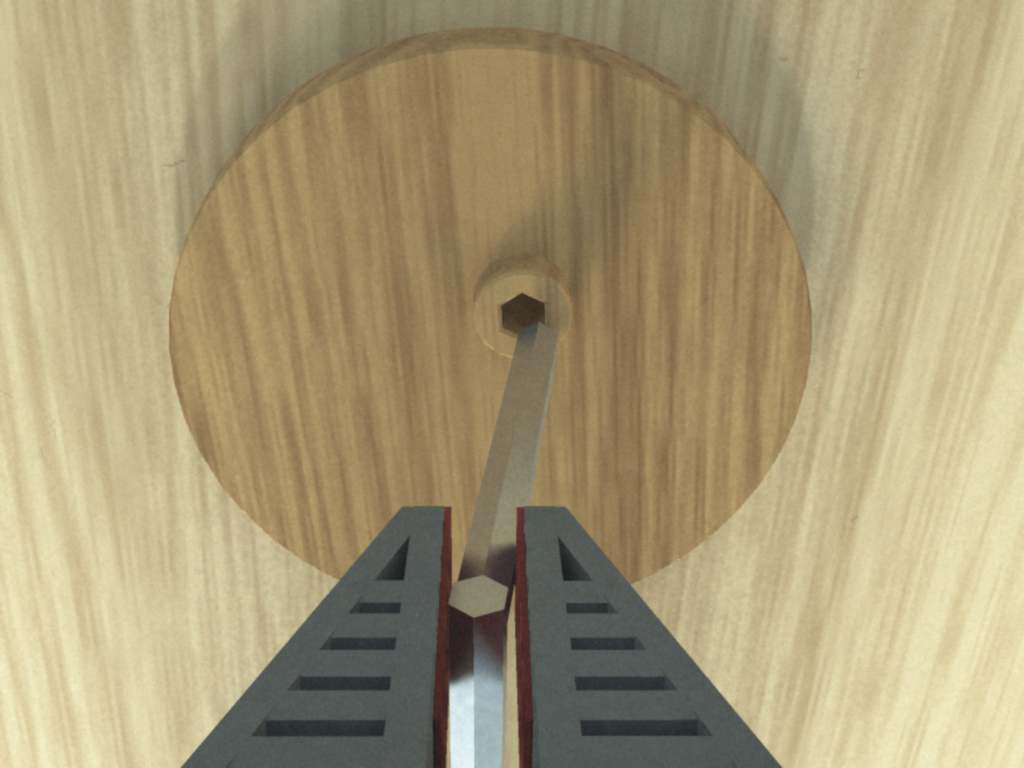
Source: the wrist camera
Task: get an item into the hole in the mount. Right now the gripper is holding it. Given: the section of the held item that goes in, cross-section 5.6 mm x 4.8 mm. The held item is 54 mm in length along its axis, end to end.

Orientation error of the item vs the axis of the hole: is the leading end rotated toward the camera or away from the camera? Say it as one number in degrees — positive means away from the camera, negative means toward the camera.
-1

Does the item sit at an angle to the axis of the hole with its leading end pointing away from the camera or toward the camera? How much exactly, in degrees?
Toward, 1°

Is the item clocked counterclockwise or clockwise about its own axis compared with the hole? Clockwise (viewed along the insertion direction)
Clockwise

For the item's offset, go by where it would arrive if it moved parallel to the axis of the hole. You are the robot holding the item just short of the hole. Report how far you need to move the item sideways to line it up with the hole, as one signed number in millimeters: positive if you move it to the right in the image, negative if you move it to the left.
-2 mm

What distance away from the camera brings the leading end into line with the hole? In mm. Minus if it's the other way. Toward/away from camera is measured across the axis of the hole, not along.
-3

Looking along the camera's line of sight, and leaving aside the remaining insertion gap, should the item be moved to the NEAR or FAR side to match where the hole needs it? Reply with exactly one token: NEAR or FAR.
NEAR
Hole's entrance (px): (523, 317)
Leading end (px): (538, 340)
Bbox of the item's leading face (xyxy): [519, 321, 558, 358]
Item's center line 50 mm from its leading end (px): (480, 608)
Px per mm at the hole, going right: 8.0
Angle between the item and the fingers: 8°
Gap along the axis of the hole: 1 mm
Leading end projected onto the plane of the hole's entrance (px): (538, 334)
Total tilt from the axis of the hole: 8°
